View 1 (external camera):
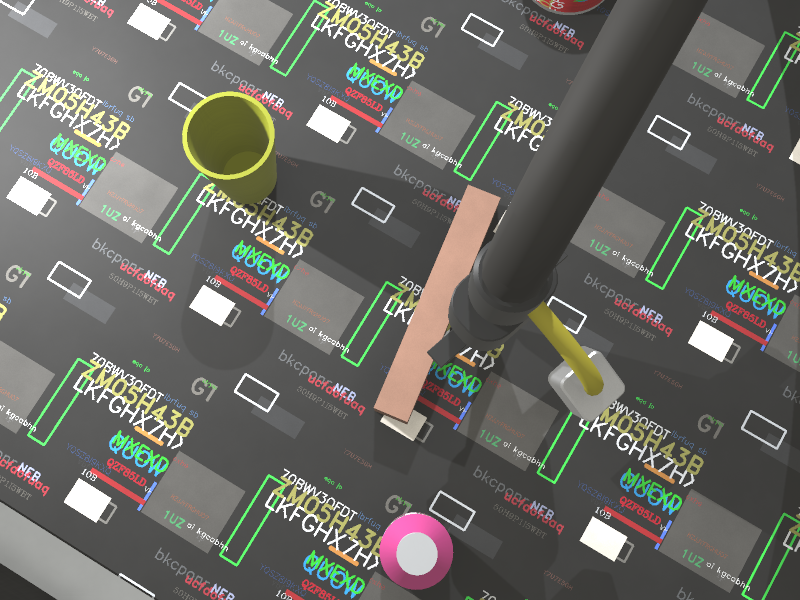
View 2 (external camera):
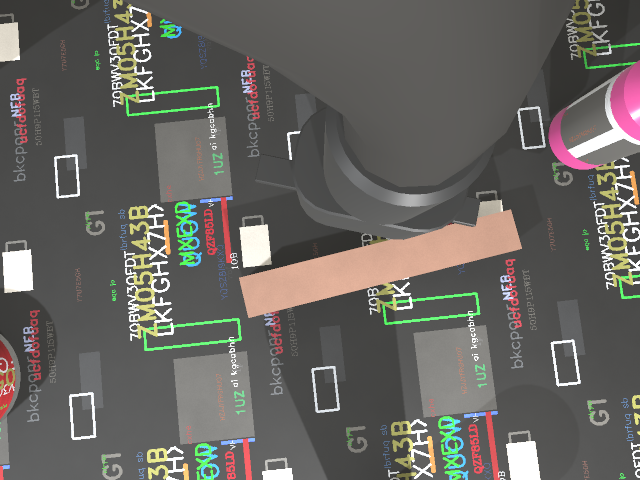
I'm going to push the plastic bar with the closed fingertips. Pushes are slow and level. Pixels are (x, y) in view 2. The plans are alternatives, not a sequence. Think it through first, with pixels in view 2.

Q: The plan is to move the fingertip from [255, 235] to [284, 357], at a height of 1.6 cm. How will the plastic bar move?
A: Center of mass: [377, 263]
Looking along the push, its line passes 8.2 cm right of the center of mass.
Pushing on the right turns it counterclockwise.
Answer: It slides, and turns counterclockwise by about 30° (seen from above).

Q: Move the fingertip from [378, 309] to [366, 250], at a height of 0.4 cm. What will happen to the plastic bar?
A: Center of mass: [377, 263]
Looking along the push, its line passes 0.5 cm left of the center of mass.
Pushing on the left turns it clockwise.
Answer: It slides, and turns clockwise by about 20° (seen from above).
